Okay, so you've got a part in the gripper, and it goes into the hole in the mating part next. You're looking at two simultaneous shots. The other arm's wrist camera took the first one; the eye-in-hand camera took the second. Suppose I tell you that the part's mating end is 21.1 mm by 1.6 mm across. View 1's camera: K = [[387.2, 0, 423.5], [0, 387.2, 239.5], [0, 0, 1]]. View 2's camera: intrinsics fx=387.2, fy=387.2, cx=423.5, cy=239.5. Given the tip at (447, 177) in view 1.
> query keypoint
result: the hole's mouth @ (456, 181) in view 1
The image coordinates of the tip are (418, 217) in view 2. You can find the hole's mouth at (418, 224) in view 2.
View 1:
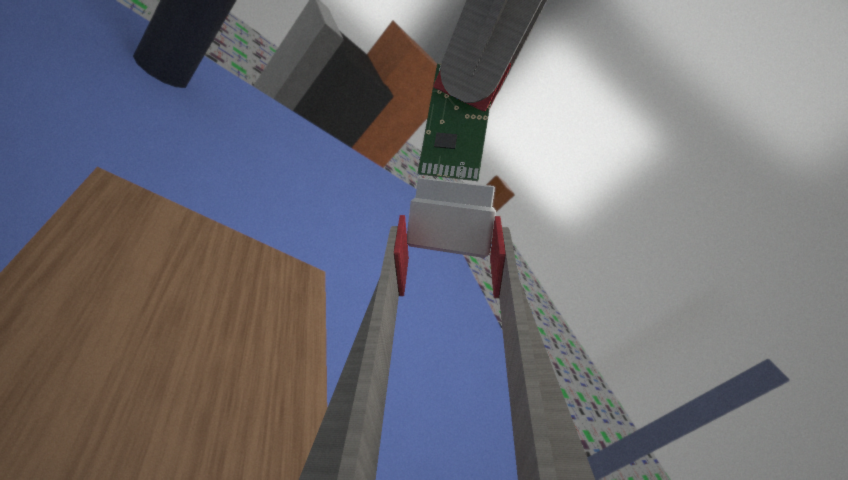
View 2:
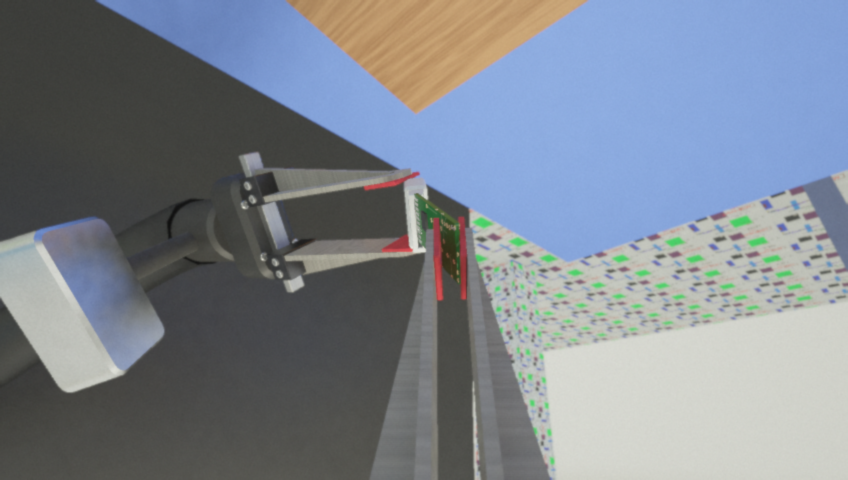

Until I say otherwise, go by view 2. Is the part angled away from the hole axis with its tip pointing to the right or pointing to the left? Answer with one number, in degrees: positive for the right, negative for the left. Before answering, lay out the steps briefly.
Tip at (418, 217)
30 mm back along its center line: (445, 242)
If it were straight, that would be at (421, 245)
The difference has a component of 24.3 px to the right
At about 2.92 px/mm, that's 24.3 / 2.92 = 8.3 mm
Its back end leans asin(8.3 / 30) = 16° that way, so its tip points to the left
So: -16
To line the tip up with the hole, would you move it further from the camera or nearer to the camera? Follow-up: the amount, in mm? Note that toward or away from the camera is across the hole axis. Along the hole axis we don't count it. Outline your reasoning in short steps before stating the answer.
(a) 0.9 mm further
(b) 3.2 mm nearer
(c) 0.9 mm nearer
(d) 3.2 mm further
View 2: tip at (418, 217), hole at (418, 224)
View 1: tip at (447, 177), hole at (456, 181)
Let g be the gap along the axis, d the offset away from view 2's camera, and s the offset to the right in view 2
s ≈ 0.1 mm
In view 2 it looks -2.6 mm out along the axis: 0.34 g + 0.94 d = -2.6
In view 1 it looks 1.2 mm out along the axis: 1.0 g - 0.02 s = 1.2
Solving: g = 1.2 mm, d = -3.2 mm
So: d
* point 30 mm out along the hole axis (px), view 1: (468, 90)
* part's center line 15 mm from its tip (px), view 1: (454, 136)
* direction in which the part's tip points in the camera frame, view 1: [-0.17, 0.98, -0.14]
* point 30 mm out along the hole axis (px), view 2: (421, 253)
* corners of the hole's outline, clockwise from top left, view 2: (414, 199), (419, 199), (422, 247), (418, 248)
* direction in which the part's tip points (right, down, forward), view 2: [-0.32, -0.33, 0.89]
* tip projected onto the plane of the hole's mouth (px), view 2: (418, 217)
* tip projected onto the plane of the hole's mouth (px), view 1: (447, 180)
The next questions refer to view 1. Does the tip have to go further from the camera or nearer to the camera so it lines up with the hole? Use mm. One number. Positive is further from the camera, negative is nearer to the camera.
-0.6
